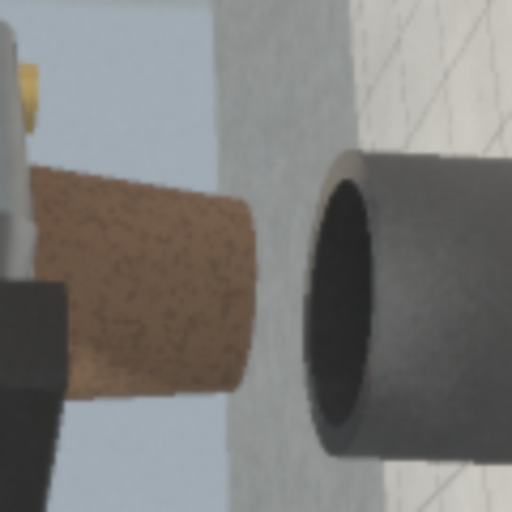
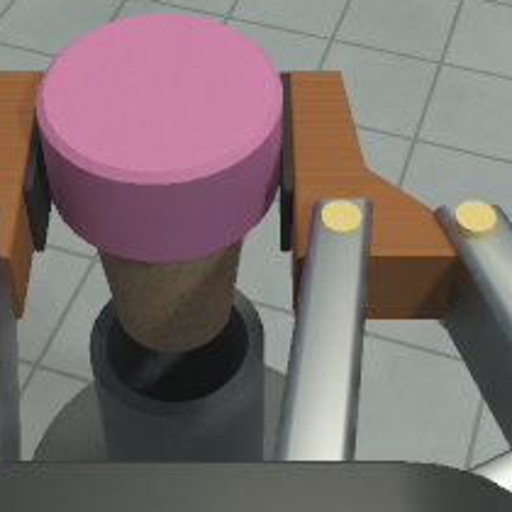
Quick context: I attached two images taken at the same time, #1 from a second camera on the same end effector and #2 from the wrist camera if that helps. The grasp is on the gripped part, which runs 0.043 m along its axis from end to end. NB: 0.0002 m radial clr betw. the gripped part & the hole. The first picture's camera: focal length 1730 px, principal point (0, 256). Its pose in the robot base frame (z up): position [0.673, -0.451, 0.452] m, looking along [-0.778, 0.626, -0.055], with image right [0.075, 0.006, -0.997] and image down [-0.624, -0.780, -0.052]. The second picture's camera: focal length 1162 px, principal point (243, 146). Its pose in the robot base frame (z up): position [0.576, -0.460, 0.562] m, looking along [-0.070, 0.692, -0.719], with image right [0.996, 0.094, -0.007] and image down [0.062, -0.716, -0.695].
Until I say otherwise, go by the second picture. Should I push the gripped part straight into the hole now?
Yes. It's lined up and straight, so guide it straight in.
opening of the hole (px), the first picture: (339, 303)
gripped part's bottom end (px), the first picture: (236, 295)
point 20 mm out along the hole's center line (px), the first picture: (111, 291)
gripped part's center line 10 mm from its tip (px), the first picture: (122, 289)
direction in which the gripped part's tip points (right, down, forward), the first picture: [1.00, 0.06, 0.06]
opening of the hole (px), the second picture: (177, 340)
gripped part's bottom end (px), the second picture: (174, 303)
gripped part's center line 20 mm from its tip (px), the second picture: (168, 215)
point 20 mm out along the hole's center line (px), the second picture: (170, 258)
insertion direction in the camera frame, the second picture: [0.01, 0.70, 0.72]
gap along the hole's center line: 9 mm
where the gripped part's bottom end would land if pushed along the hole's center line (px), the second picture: (177, 339)
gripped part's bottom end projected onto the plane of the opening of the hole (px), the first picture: (338, 301)
